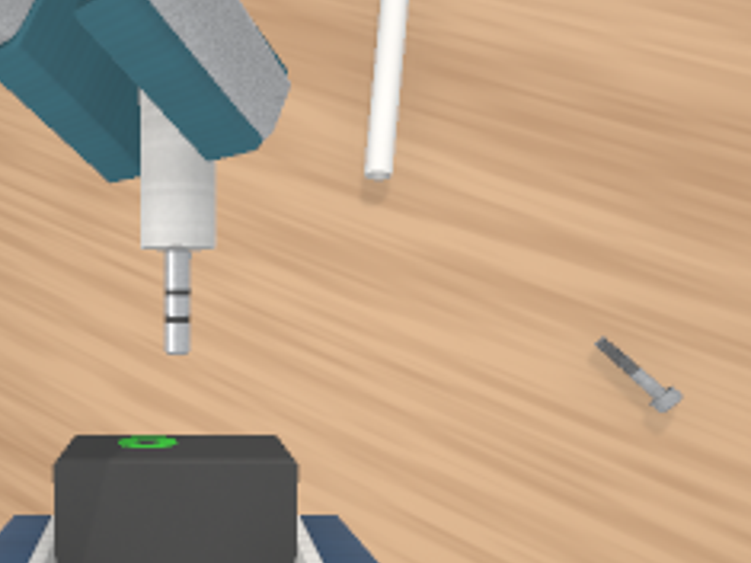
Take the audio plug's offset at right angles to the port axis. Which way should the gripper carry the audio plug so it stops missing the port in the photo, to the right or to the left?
It should carry it to the left.
